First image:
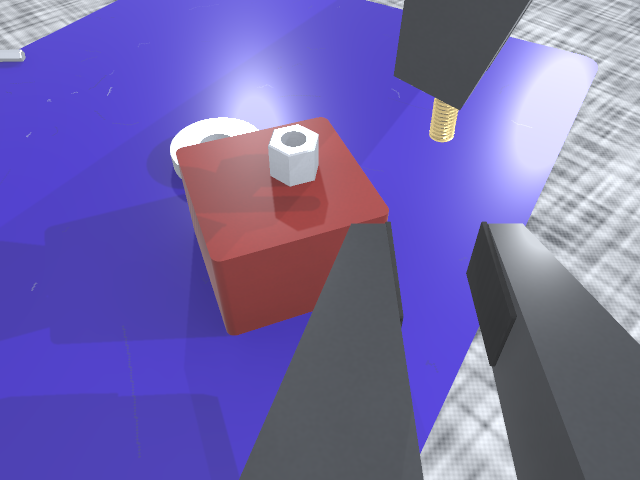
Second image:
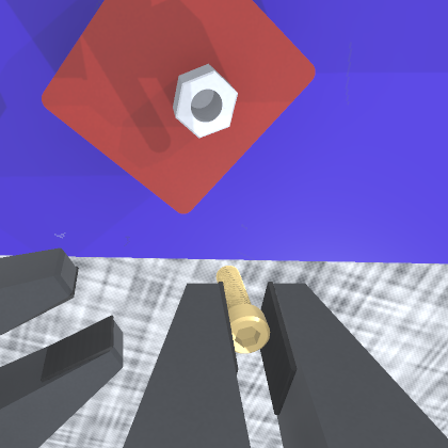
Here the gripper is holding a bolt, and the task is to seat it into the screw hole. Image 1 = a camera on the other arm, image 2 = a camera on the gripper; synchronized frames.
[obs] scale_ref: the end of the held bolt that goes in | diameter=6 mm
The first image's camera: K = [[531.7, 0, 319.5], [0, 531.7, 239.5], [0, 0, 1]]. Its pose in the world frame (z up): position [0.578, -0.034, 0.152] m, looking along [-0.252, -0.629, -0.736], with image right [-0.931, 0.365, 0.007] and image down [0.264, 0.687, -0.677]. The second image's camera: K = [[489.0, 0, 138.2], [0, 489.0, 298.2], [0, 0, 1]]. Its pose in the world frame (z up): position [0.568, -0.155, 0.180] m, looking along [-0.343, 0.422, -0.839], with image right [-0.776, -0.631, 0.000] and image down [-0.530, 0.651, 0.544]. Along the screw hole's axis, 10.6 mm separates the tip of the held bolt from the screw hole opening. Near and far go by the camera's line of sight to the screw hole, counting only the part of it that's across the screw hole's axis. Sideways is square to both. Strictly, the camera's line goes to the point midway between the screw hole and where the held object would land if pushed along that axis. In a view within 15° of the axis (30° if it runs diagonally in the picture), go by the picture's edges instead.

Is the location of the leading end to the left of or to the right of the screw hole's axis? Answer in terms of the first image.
Right

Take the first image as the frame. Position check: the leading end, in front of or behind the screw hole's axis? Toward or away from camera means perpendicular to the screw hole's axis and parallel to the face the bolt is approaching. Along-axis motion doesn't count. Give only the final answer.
In front

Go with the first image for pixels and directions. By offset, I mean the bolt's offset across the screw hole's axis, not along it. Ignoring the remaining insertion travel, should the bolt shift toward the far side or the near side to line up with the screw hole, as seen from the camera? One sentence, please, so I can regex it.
It should shift toward the far side.
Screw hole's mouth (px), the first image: [293, 138]
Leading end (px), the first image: [441, 135]
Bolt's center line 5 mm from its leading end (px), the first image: [444, 117]
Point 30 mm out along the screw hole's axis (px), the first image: [289, 32]
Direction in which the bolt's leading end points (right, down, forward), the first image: [0.03, 0.69, 0.73]
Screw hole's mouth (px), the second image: [206, 105]
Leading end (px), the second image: [227, 275]
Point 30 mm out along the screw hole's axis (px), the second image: [226, 142]
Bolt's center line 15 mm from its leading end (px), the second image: [237, 307]
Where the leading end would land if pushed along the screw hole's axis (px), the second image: [221, 255]
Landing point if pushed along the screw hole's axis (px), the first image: [433, 169]
